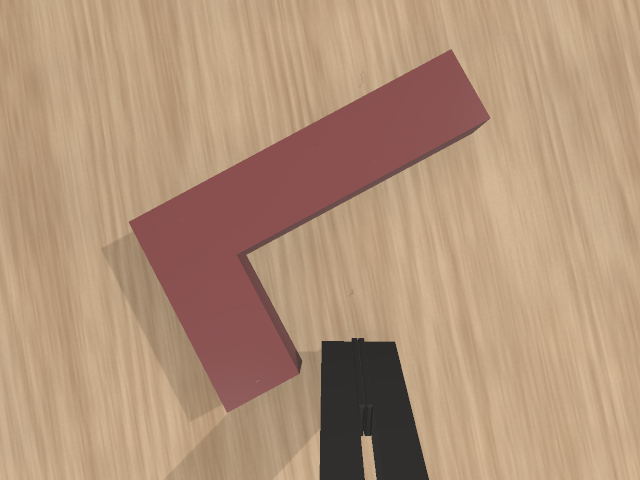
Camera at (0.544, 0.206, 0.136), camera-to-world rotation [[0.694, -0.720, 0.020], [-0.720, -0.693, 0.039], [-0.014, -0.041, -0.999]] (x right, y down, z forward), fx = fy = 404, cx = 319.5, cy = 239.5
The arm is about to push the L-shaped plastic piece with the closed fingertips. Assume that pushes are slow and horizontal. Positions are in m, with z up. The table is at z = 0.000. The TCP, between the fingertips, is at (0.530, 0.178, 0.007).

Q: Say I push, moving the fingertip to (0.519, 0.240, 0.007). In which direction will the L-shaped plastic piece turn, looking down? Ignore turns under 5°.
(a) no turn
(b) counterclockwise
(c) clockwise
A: c

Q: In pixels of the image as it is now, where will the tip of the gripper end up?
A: (192, 240)

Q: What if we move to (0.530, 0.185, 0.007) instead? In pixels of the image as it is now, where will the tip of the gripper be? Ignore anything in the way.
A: (341, 335)
